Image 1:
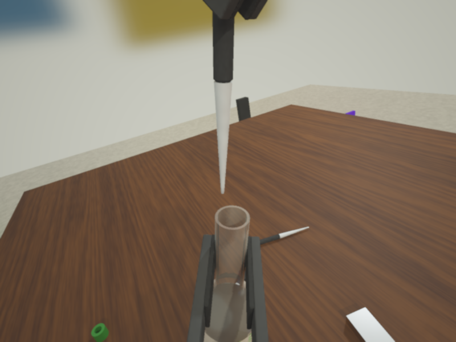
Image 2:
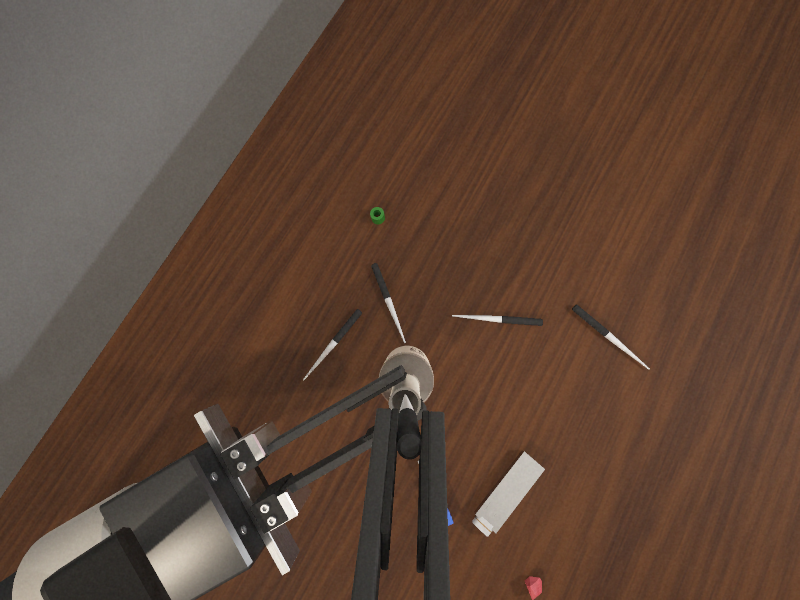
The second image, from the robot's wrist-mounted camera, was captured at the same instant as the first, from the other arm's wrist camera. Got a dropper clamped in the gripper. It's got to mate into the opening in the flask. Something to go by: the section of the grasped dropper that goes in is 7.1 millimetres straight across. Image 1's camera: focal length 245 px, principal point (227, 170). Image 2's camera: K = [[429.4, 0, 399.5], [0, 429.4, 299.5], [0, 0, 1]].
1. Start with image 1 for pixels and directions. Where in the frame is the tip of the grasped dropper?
(222, 192)

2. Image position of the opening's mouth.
(232, 216)

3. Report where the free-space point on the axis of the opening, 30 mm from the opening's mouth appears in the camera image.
(234, 164)

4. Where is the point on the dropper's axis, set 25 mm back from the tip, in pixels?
(222, 145)

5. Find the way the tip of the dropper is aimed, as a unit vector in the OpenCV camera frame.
[-0.02, 0.87, 0.50]

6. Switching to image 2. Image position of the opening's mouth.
(404, 403)

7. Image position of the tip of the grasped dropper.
(405, 395)

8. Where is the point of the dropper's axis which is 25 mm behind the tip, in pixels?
(406, 404)

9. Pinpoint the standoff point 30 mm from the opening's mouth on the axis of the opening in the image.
(403, 416)

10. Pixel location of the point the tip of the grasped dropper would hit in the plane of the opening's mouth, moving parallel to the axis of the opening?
(405, 391)

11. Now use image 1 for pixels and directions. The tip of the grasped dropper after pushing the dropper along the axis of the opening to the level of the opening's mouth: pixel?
(222, 211)

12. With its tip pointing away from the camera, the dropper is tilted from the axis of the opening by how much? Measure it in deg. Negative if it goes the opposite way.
-2

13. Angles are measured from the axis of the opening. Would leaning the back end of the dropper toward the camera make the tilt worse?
No

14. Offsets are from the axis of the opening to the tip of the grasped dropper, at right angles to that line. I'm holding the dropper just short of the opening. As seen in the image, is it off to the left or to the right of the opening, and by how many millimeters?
To the left, 5.1 mm

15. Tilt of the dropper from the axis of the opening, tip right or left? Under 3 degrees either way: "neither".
neither

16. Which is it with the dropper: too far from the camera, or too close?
Too far from the camera, 3.7 mm.

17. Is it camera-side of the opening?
No.

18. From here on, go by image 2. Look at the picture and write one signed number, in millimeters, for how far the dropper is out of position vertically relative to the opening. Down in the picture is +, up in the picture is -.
-6.3 mm
